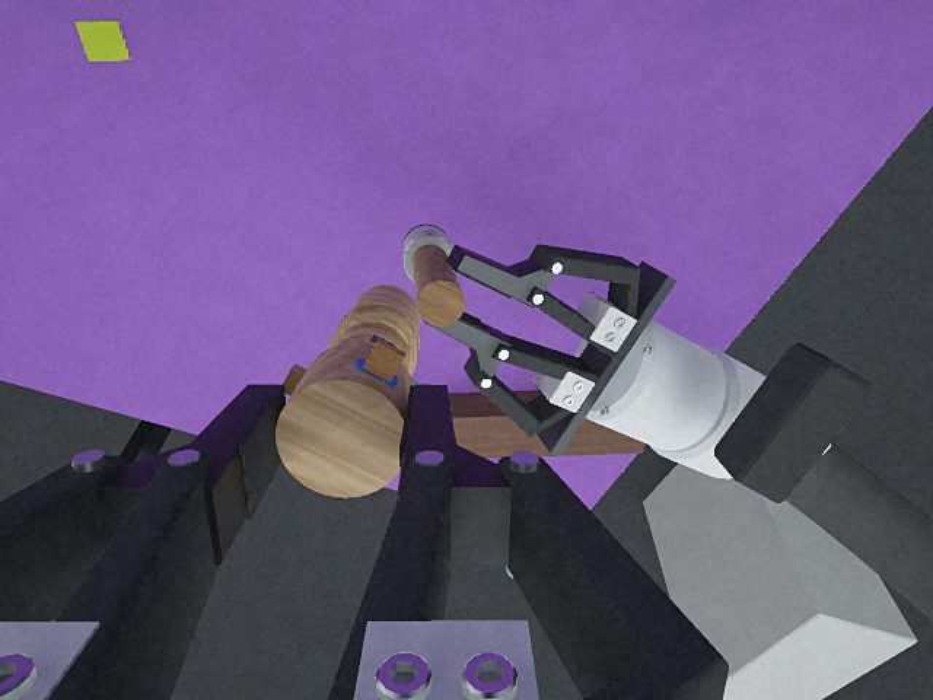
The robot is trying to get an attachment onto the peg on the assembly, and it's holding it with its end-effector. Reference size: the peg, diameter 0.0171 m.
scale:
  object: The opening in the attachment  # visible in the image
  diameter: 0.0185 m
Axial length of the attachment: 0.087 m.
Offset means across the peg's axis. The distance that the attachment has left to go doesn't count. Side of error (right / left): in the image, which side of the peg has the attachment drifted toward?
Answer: Left

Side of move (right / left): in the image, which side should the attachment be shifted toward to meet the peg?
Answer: Right

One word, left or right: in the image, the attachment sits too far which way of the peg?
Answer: left

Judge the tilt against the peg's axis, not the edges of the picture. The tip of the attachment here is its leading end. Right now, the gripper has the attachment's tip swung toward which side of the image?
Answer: Right

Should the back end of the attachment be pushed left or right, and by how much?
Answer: Right, 5°
